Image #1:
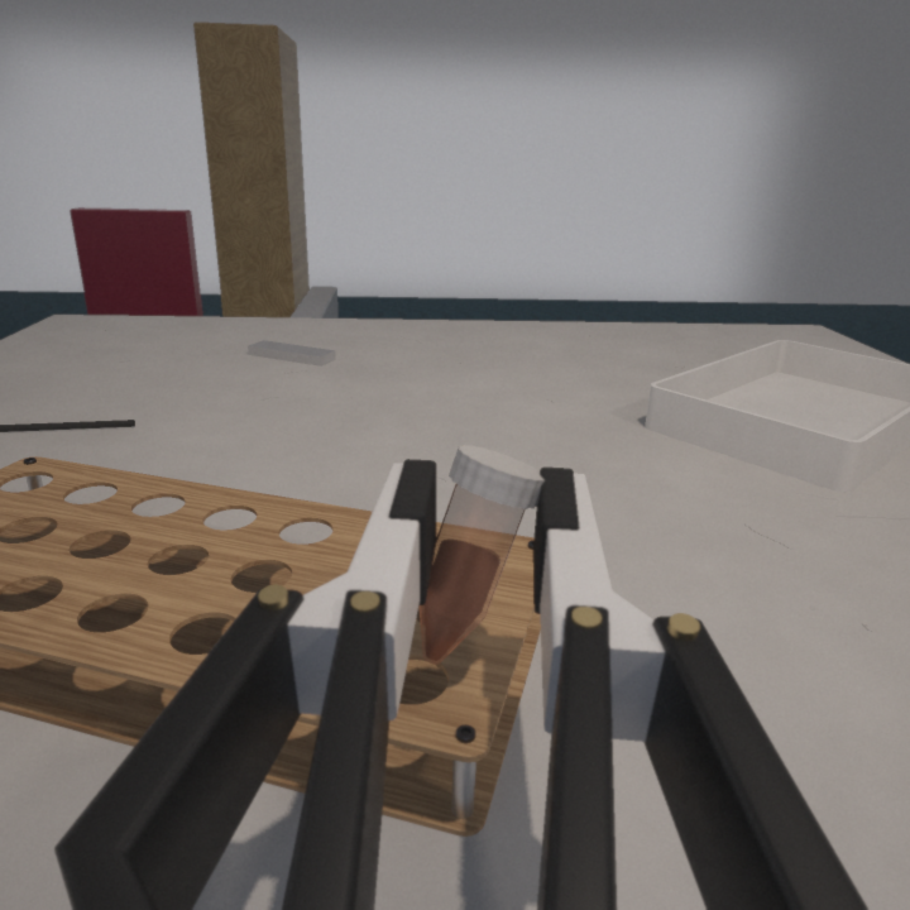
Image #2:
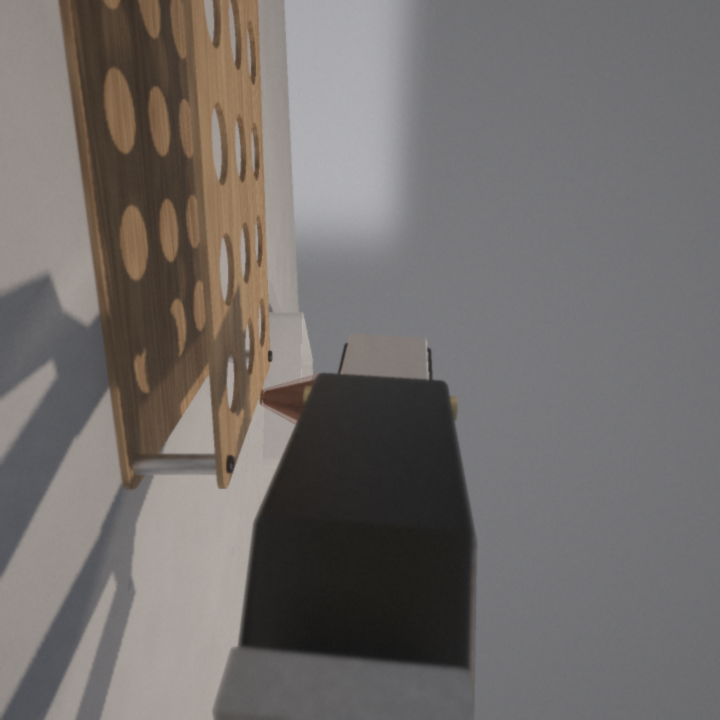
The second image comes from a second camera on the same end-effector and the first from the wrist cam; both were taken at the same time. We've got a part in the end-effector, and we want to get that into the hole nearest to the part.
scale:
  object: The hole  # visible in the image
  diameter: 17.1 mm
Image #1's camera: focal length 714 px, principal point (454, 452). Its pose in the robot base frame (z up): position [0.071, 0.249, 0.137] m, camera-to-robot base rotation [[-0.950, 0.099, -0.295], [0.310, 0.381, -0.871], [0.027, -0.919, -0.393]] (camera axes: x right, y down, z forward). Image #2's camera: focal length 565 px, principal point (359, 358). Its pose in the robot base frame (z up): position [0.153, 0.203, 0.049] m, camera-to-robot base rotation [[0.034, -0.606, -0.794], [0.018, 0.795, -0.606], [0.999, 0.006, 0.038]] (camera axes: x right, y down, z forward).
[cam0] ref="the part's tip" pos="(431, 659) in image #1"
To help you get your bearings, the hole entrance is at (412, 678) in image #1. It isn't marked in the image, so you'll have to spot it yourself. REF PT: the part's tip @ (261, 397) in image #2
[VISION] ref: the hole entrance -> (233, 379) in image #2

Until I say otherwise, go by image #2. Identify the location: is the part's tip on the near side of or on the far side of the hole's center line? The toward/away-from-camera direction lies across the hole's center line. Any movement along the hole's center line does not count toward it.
far side
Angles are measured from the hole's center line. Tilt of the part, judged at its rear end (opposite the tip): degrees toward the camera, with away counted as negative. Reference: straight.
-19°
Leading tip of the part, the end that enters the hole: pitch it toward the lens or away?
Away
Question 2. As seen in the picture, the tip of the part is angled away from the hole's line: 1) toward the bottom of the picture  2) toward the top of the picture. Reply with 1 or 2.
2
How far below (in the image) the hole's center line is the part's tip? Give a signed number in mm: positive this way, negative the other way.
+4.4
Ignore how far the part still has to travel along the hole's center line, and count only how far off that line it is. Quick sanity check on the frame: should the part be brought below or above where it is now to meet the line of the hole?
Above
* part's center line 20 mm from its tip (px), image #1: (459, 581)
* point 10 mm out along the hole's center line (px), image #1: (412, 643)
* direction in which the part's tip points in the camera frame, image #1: [-0.32, 0.93, 0.19]
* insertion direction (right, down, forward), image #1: [-0.03, 0.92, 0.39]
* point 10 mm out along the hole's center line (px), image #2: (273, 379)
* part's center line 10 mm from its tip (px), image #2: (299, 401)
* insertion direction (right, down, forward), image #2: [-1.00, -0.01, -0.04]
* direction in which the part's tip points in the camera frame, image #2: [-0.92, -0.14, -0.36]
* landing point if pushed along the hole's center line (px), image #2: (234, 396)
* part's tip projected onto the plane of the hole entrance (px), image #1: (431, 682)
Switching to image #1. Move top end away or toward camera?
toward
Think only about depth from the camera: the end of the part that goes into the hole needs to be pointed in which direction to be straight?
Away from the camera
